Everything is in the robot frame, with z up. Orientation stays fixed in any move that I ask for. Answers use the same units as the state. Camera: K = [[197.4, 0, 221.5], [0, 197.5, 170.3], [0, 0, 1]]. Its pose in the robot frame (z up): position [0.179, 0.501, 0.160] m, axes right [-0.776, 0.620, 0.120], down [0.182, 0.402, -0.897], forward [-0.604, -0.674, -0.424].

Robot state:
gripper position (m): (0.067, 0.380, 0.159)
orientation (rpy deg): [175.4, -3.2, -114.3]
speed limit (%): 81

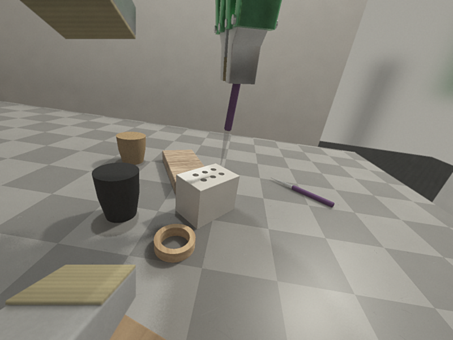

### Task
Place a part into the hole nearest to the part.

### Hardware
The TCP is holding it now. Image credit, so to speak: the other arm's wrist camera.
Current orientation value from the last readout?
[175.4, -3.2, -114.3]
